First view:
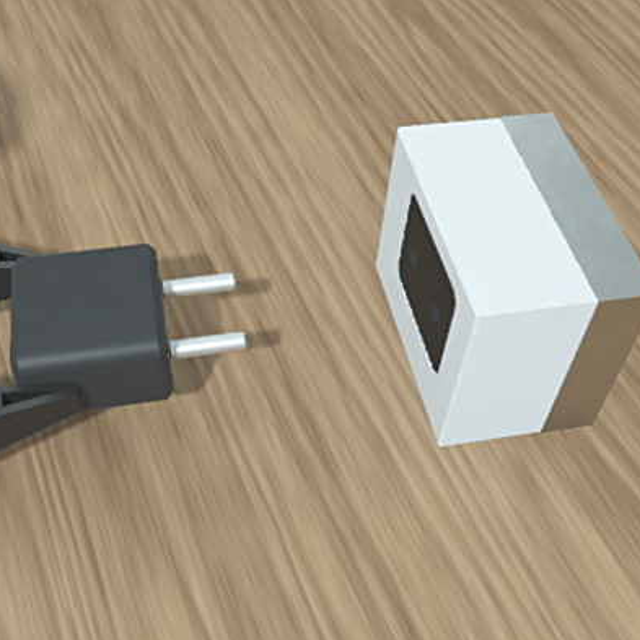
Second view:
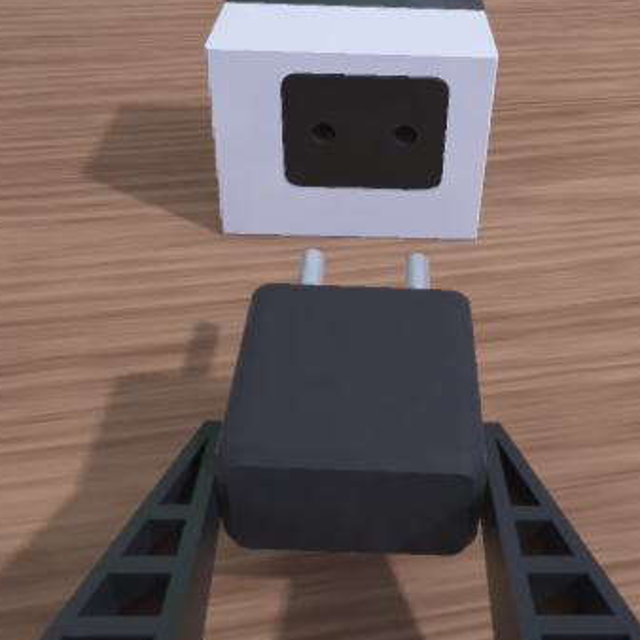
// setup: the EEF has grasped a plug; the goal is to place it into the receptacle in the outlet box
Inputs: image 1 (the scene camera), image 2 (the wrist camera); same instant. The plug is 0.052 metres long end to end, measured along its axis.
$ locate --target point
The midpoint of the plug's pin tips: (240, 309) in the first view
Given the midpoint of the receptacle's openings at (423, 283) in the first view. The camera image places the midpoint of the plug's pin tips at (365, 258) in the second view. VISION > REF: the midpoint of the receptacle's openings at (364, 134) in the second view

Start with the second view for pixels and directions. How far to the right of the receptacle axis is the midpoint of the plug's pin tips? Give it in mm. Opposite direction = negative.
0.9

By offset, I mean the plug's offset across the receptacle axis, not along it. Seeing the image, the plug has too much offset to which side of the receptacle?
The right

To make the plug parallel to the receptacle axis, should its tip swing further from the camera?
yes

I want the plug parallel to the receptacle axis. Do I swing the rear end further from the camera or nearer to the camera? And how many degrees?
2 degrees nearer

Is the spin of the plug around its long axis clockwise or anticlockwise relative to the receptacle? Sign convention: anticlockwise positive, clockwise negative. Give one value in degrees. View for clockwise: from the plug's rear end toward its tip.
0
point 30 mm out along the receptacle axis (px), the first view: (305, 297)
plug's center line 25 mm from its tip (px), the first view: (134, 323)
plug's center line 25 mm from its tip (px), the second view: (358, 360)
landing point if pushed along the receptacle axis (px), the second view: (368, 136)
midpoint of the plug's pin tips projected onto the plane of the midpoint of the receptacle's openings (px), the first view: (424, 287)
